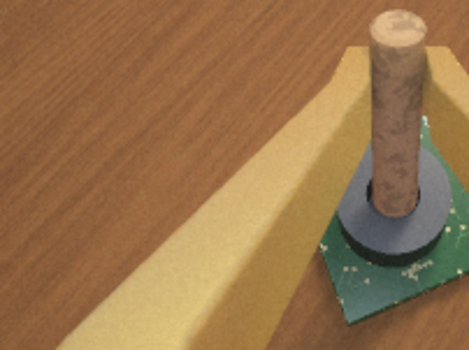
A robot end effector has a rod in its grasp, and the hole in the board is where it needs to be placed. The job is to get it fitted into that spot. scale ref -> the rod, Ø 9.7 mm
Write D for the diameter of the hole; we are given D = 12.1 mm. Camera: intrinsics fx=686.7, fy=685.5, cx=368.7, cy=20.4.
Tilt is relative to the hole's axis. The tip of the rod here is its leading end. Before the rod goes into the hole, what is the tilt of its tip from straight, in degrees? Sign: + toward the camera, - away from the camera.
+18°

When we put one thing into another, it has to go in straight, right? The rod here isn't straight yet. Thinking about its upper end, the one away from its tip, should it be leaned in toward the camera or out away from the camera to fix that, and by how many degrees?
In toward the camera, 18 degrees.

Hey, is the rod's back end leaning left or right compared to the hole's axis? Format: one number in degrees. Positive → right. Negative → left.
-2

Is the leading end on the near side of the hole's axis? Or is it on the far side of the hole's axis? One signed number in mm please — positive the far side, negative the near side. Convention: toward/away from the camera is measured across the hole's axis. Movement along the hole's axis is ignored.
-1.9

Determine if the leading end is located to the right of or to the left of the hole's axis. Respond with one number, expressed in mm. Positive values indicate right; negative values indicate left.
0.5
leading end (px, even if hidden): (394, 200)
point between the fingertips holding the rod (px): (396, 74)
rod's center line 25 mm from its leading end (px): (396, 125)
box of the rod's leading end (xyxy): [376, 185, 413, 216]
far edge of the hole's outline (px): (395, 167)
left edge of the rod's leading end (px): (376, 199)
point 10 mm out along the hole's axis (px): (394, 179)
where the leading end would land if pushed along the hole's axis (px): (394, 202)
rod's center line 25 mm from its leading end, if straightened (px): (398, 161)
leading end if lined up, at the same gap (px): (393, 191)
